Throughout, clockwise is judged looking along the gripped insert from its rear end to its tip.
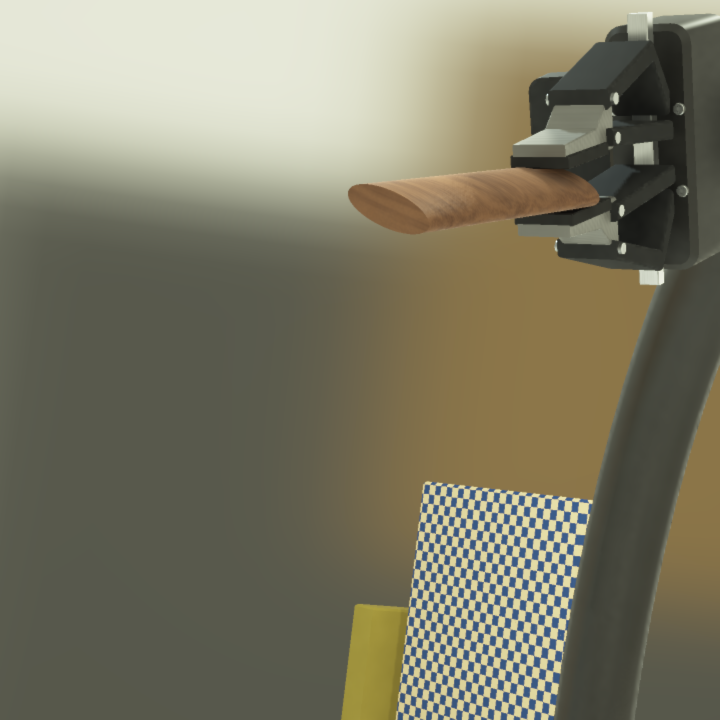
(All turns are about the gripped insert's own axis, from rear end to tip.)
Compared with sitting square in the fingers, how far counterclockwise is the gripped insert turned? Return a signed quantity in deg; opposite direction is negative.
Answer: +20.3
